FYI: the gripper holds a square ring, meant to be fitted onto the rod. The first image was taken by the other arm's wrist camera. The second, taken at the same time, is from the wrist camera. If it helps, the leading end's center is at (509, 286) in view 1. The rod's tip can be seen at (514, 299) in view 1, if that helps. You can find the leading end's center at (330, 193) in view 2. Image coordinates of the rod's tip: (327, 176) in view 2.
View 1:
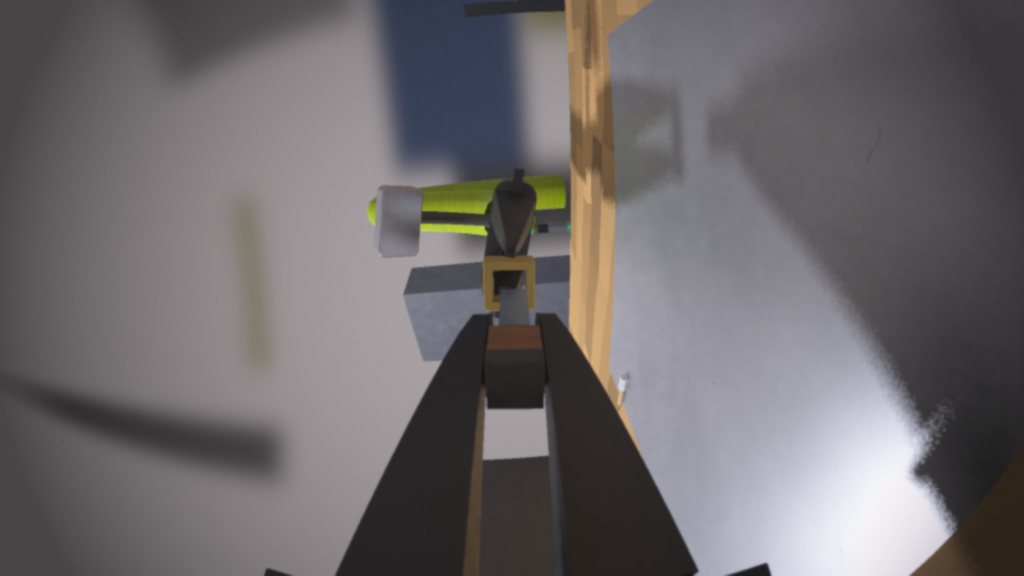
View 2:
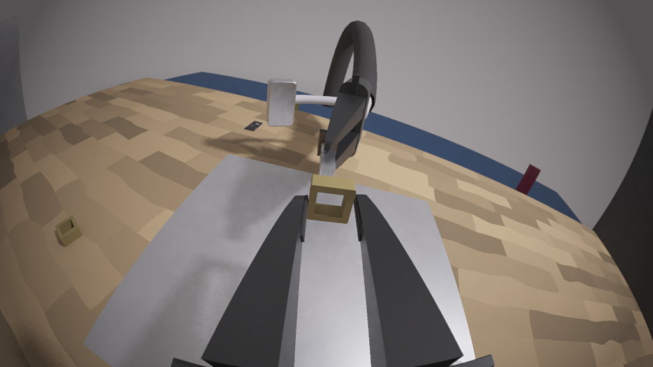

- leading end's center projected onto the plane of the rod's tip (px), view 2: (329, 174)
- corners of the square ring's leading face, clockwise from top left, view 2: (312, 173), (354, 179), (346, 211), (307, 207)

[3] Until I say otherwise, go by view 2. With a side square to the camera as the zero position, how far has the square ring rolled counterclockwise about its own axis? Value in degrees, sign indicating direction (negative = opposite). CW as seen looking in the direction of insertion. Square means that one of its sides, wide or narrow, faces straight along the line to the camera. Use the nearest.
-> -9
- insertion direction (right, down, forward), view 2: [0.01, -0.56, 0.83]
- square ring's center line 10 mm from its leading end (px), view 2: (330, 202)

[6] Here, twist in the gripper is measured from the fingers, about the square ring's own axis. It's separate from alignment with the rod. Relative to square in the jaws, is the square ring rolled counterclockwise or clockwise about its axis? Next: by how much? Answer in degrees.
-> clockwise, 10 degrees
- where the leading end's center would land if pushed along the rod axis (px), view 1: (508, 303)

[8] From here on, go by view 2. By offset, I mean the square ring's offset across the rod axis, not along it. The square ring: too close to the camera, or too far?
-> Too close

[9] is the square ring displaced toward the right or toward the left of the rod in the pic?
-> toward the right

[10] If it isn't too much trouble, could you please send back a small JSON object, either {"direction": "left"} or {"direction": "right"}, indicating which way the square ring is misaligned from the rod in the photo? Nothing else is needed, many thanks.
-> {"direction": "right"}

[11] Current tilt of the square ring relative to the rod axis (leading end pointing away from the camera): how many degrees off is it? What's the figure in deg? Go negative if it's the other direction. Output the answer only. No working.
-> 0
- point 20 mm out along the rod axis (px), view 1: (513, 286)
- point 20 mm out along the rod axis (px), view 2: (326, 191)

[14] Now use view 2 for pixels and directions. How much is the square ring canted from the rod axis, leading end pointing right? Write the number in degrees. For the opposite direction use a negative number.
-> 0
